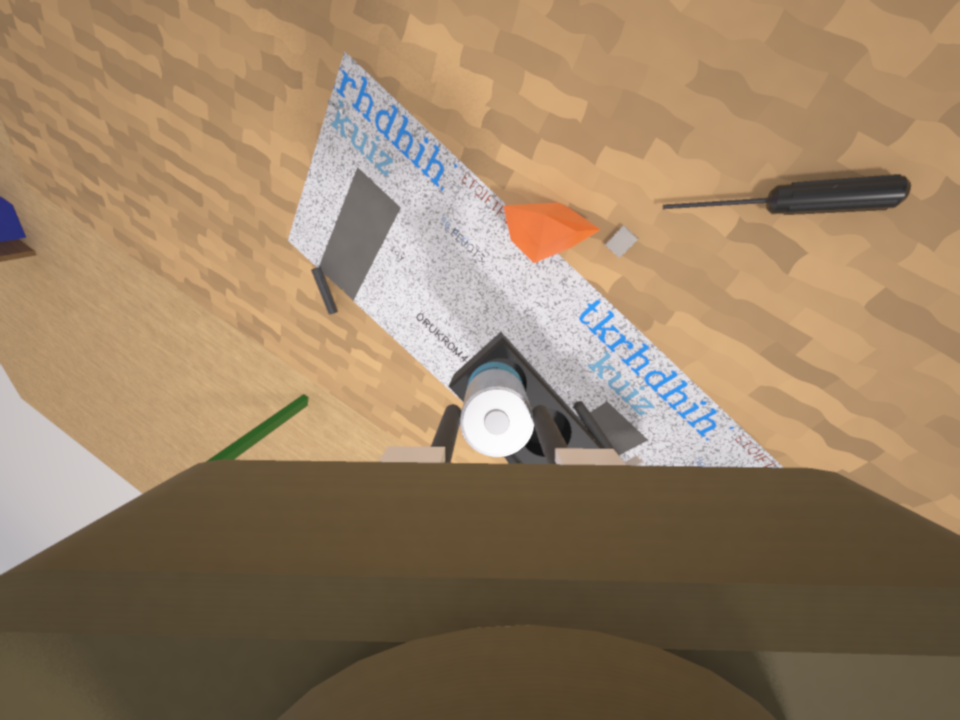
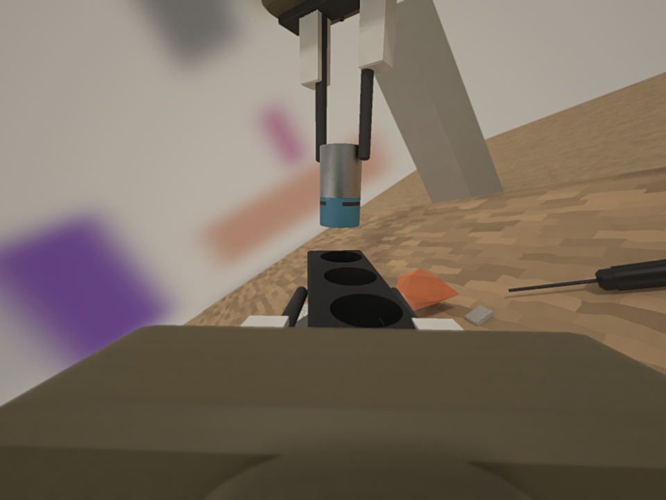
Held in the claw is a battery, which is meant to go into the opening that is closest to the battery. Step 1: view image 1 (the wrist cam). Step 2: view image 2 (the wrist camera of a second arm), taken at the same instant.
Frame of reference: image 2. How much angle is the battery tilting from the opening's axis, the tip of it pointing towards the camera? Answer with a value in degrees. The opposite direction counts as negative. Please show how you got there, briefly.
If it were straight, the battery would be seen about 81° from end-on
It's seen about 81° from end-on
Its rear end leans 81 - 81 = 0°
Answer: 0

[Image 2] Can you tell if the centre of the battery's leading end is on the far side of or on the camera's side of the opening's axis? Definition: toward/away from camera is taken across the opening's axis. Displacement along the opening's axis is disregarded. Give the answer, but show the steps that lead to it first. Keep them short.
Image 2: tip at (339, 224), opening at (341, 256)
Image 1: tip at (494, 388), opening at (500, 384)
Let g be the gap along the axis, d the offset away from image 2's camera, and s the offset to the right in image 2
s ≈ -1.8 mm
In image 2 it looks 26.0 mm out along the axis: 0.96 g + 0.27 d = 26.0
In image 1 it looks 2.3 mm out along the axis: 0.23 g - 0.86 d - 0.44 s = 2.3
Solving: g = 25.6 mm, d = 5.1 mm
Answer: Far side
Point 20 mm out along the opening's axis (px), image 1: (501, 391)
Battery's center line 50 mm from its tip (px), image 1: (496, 414)
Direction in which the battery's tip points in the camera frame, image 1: [0.03, -0.17, 0.99]
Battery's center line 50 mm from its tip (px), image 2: (340, 161)
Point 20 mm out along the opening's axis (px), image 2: (341, 232)
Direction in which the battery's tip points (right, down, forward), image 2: [-0.01, 0.97, 0.25]
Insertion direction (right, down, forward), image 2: [-0.01, 0.97, 0.25]
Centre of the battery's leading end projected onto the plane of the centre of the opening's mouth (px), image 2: (339, 254)
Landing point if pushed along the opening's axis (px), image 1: (494, 379)

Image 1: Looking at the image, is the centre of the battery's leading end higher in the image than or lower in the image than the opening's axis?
Higher

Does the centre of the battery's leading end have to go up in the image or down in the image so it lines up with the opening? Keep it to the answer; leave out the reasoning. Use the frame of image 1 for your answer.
Down
